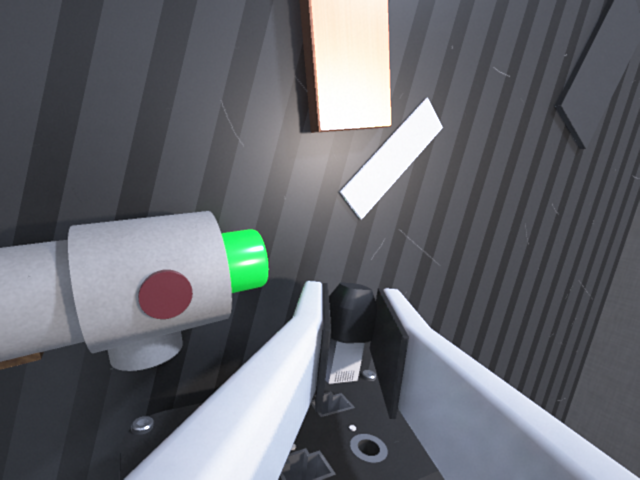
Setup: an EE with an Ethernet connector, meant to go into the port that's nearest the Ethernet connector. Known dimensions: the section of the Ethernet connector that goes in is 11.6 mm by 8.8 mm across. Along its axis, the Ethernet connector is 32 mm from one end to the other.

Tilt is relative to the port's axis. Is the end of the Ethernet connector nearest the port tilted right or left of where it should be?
left
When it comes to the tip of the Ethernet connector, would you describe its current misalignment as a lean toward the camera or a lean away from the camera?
Toward
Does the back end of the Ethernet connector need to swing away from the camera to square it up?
No
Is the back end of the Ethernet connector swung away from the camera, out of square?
Yes
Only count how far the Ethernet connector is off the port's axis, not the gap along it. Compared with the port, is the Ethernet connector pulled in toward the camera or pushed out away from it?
Pulled in
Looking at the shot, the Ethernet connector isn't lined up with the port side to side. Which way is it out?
Right
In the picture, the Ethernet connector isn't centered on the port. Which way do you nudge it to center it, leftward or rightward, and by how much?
Leftward, 0.9 mm
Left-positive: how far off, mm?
-0.9 mm
